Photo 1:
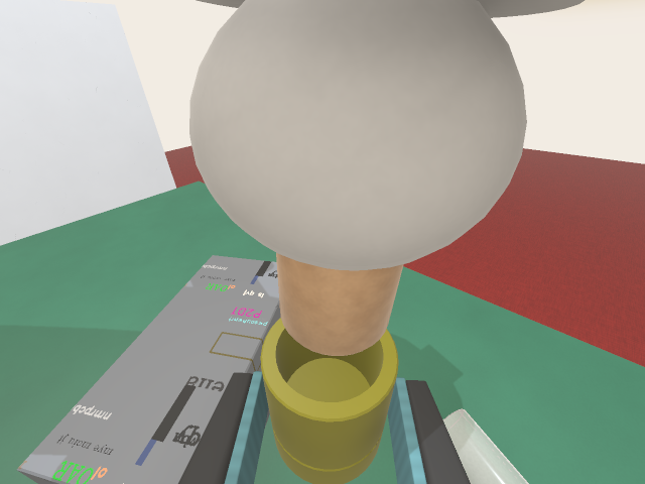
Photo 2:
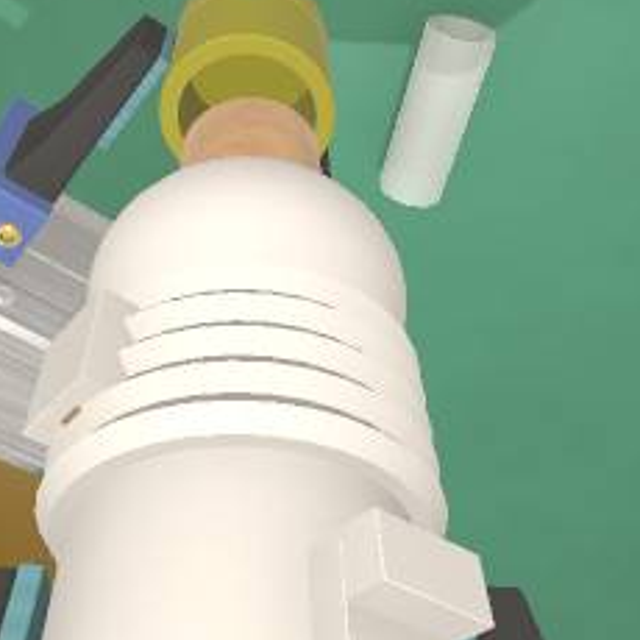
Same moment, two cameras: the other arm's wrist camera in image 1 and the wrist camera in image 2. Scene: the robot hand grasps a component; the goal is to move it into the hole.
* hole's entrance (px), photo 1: (329, 348)
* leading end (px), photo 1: (334, 310)
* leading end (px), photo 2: (250, 153)
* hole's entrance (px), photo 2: (246, 118)
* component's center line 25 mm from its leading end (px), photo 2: (248, 249)
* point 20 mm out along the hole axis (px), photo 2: (243, 178)
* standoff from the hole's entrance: 12.2 mm
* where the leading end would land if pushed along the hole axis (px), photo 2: (252, 119)
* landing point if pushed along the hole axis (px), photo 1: (332, 346)
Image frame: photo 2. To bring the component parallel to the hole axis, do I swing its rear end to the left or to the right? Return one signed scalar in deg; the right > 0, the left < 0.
-1
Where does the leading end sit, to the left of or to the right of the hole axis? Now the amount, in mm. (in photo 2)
1.0 mm right
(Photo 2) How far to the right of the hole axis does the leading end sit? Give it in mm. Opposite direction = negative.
1.0
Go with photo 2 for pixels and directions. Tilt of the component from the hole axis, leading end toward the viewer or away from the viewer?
toward
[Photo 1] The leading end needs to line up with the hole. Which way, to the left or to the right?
left
